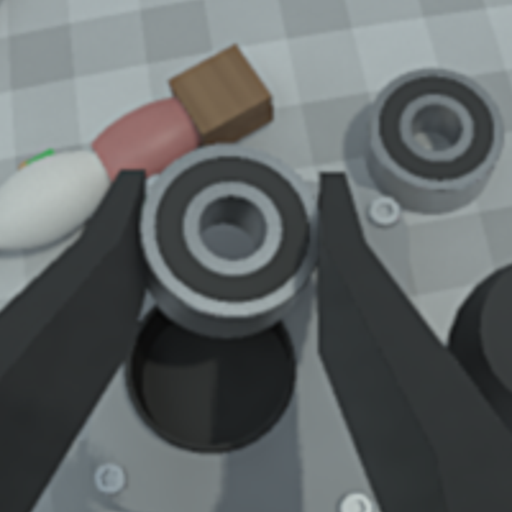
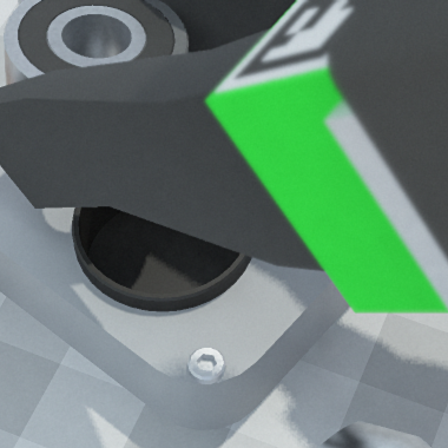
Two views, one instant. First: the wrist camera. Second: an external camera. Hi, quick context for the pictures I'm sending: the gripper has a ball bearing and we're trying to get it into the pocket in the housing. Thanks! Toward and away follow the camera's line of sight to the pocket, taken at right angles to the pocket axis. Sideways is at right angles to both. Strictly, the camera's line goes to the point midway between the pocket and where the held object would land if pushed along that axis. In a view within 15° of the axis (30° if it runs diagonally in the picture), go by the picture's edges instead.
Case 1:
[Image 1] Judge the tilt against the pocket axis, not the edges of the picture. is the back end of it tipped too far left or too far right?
right
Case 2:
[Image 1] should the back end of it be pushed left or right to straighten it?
left
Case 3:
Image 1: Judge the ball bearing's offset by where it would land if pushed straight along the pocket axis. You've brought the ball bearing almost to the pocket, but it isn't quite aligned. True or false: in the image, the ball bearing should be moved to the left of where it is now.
True
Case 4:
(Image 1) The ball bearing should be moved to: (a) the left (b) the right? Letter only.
a
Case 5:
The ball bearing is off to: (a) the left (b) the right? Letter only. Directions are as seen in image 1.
b
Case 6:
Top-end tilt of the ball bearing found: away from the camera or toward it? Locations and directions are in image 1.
The top end is tilted 4° toward the camera.
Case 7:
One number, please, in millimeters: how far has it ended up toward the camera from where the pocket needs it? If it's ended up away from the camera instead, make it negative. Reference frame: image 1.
-13 mm
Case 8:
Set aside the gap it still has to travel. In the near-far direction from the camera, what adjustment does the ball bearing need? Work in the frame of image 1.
Move it nearer the camera.
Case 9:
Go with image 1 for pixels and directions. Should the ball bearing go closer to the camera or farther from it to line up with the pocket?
Closer
